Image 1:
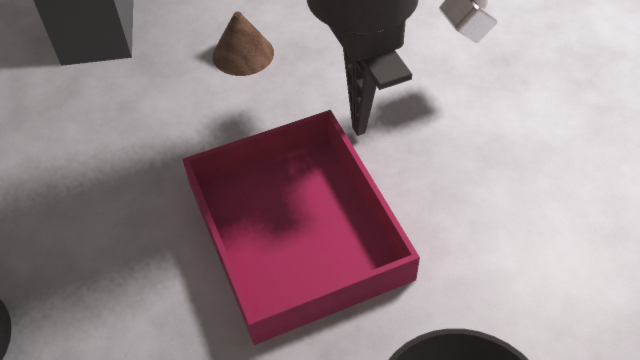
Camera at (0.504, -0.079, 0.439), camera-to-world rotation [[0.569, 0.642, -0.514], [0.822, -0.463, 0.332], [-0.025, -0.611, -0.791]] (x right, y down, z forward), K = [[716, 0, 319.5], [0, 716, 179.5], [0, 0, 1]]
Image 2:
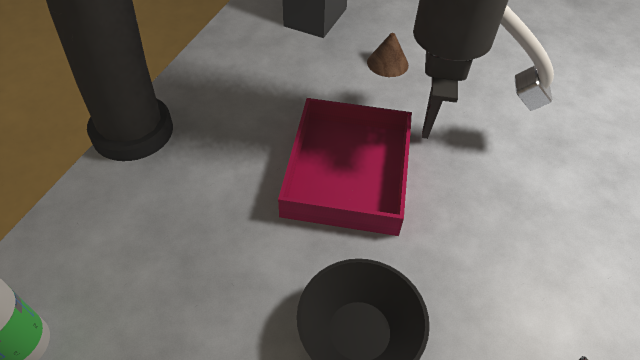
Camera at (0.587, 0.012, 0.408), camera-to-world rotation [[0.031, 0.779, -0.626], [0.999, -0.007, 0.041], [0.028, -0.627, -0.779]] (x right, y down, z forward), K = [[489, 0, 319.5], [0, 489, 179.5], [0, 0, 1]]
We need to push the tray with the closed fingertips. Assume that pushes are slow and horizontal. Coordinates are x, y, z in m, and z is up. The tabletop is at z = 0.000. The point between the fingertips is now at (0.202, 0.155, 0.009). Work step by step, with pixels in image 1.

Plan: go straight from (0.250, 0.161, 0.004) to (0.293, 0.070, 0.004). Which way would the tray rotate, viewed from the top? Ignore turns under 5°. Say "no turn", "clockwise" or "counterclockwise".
Center of mass: (295, 222)
Path: (402, 169) to (339, 267)
Looking along the push, its line passes 0.045 m left of the center of mass.
Pushing on the left turns it clockwise.
Answer: clockwise
